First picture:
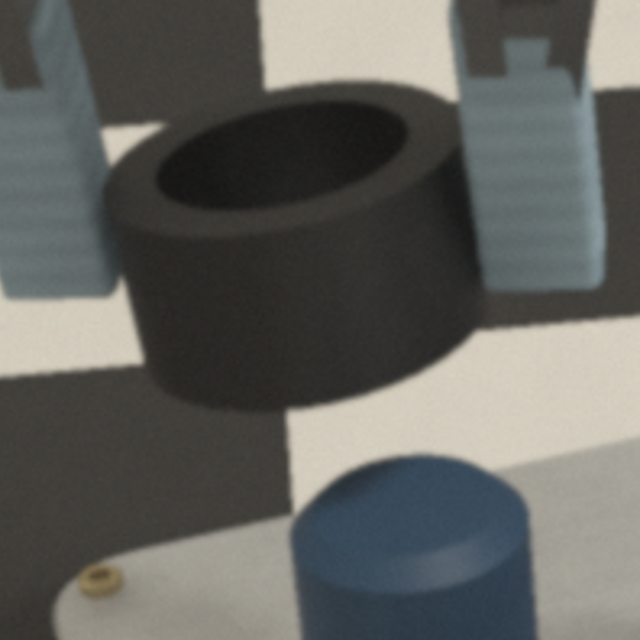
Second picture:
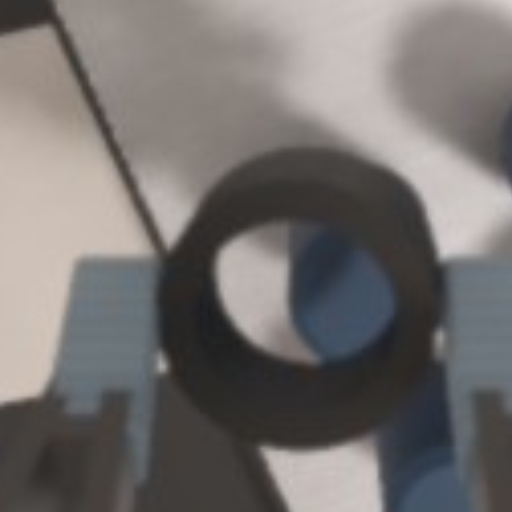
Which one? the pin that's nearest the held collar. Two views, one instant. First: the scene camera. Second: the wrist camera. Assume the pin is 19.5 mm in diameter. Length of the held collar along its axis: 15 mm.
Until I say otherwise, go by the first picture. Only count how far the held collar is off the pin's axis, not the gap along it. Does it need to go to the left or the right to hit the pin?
right
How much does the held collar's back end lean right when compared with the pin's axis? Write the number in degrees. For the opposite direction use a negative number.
-6
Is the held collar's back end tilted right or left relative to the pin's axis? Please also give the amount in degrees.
Left, 6°
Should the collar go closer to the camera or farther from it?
Closer
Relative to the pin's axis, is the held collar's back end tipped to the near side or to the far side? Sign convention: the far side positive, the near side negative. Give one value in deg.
+1
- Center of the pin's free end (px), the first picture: (407, 503)
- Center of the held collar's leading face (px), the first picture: (319, 324)
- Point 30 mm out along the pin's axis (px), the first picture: (375, 163)
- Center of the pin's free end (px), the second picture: (368, 302)
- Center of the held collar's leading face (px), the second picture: (309, 274)
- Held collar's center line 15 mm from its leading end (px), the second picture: (295, 319)
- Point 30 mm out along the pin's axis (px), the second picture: (380, 396)
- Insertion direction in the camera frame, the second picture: [0.00, -0.33, 0.94]
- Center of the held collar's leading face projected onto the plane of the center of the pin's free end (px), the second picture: (308, 242)
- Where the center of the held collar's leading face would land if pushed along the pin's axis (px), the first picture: (334, 457)
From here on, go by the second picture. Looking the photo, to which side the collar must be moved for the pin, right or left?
Right
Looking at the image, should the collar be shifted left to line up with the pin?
No
